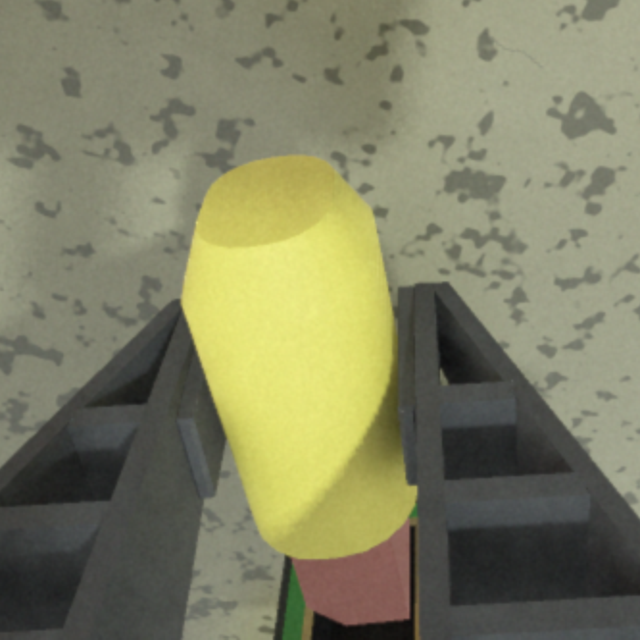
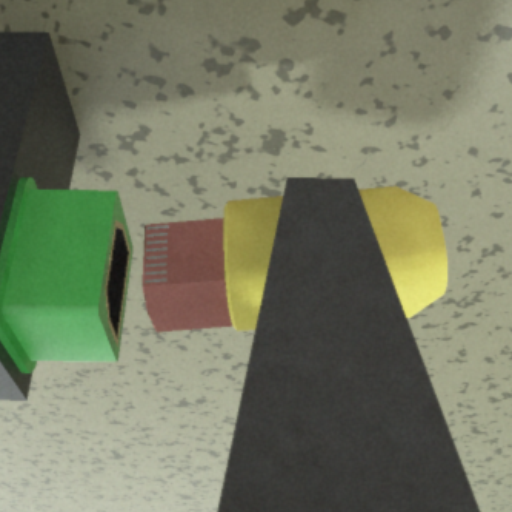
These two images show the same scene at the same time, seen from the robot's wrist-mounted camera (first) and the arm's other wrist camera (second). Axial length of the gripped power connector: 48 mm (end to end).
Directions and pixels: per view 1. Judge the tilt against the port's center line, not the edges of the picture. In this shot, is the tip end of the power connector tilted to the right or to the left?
It's tilted to the right.
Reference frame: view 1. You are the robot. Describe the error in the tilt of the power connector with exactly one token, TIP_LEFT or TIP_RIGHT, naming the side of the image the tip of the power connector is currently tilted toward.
TIP_RIGHT
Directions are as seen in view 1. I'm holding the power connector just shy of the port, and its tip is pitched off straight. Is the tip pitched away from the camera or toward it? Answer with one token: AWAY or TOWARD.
TOWARD
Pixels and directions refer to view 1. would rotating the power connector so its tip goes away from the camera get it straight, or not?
yes
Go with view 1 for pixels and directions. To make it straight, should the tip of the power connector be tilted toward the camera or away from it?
The tip should be tilted 4° away from the camera.
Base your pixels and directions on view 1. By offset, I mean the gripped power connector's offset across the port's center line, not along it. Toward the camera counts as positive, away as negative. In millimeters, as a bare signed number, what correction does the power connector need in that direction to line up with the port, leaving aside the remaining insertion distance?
0.9
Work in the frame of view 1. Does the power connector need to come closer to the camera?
Yes.
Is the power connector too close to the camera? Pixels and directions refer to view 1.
No.
